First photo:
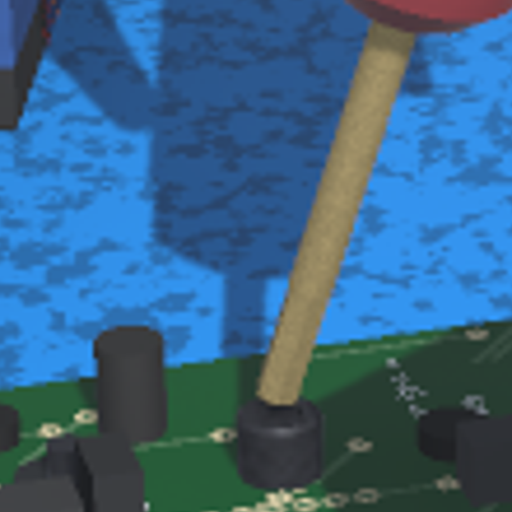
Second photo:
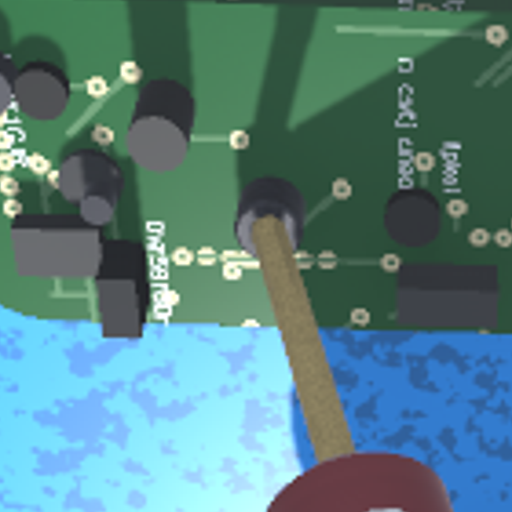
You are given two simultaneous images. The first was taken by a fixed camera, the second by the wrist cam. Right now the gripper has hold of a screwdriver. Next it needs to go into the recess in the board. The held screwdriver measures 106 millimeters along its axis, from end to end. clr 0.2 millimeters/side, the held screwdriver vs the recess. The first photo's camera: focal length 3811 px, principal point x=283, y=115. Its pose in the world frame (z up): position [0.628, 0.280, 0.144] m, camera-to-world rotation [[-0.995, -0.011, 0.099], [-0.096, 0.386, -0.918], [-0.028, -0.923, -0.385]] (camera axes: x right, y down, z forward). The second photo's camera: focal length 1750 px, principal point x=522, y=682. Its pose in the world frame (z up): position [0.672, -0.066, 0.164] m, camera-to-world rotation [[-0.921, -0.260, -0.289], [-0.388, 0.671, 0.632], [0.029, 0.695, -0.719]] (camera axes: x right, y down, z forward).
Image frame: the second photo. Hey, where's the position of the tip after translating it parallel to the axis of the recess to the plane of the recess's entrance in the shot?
x=268, y=223

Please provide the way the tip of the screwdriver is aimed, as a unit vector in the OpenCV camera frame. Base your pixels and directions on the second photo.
[-0.27, -0.79, 0.55]

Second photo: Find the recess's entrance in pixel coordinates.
x=268, y=233

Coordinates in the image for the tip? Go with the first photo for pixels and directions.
x=275, y=395

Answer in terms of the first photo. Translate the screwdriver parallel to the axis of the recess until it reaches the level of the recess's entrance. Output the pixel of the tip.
x=275, y=405

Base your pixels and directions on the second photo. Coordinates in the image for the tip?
x=267, y=228

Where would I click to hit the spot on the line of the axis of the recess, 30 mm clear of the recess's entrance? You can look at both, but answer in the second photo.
x=241, y=413

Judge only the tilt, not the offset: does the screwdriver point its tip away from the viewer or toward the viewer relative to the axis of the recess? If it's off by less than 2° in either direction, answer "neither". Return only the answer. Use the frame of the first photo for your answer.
away

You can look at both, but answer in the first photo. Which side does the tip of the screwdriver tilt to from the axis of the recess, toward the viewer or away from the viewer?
away

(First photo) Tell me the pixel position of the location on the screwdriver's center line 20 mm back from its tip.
x=346, y=176

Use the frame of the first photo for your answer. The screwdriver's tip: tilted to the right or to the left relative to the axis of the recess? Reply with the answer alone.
left

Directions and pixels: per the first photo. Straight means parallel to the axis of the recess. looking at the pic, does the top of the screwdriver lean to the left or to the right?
right

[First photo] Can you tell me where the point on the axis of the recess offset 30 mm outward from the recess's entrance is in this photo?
x=267, y=47

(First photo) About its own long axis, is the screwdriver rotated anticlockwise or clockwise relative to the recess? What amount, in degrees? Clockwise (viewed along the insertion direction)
Can't tell exactly from this view: somewhere between 33° clockwise and 5° clockwise. A closer look or another angle would help.

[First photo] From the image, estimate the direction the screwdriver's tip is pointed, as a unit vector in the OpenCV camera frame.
[-0.26, 0.85, 0.46]

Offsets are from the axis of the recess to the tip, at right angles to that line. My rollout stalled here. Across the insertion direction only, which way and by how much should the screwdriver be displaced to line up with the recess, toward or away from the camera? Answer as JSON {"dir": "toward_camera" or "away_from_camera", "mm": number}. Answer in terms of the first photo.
{"dir": "toward_camera", "mm": 1.0}

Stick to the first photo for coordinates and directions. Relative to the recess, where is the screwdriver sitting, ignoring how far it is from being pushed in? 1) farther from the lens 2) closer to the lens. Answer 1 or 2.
1

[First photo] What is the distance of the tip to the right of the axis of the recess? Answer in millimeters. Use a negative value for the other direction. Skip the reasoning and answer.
-0.2

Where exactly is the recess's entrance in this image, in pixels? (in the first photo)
x=279, y=411

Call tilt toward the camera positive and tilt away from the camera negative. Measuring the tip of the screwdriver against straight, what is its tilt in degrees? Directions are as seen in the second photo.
+7°

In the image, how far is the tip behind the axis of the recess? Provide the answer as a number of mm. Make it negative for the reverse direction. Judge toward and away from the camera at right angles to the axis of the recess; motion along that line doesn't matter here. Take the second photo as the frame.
-1.0
